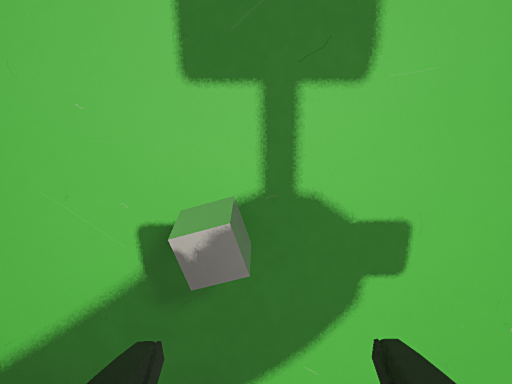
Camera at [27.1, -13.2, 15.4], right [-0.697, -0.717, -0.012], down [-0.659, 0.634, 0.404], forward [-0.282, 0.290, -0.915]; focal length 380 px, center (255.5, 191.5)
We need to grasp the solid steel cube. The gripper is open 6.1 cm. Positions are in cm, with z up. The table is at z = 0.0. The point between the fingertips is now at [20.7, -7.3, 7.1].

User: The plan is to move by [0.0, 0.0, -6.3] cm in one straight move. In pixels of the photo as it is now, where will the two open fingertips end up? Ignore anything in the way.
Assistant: [196, 238] and [334, 236]

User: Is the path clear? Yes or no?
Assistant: No

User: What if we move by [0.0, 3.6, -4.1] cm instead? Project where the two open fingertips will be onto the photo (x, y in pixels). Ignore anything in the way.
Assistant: [130, 317] and [275, 315]
